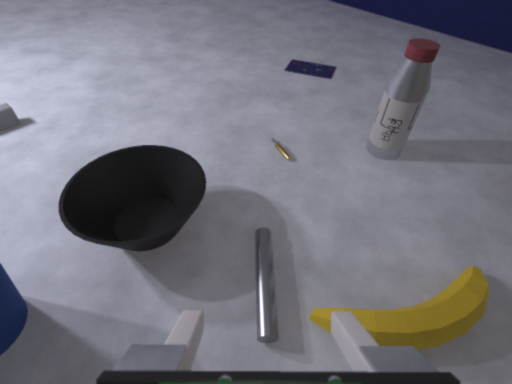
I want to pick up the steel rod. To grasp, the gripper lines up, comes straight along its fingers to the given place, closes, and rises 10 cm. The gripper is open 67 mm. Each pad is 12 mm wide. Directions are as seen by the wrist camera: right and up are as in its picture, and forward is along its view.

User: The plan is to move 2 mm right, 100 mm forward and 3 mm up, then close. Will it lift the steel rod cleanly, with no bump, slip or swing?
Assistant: Yes.

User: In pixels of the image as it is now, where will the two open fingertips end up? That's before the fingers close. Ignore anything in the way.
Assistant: [225, 269] and [304, 270]

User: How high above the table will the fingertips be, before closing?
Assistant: 11 mm

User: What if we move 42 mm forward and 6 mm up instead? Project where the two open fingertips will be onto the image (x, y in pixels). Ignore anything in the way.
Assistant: [214, 286] and [315, 287]

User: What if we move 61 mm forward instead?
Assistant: [218, 286] and [310, 287]

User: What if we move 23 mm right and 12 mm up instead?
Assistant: [247, 299] and [374, 300]

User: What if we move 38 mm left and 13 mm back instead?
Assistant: [121, 332] and [259, 333]
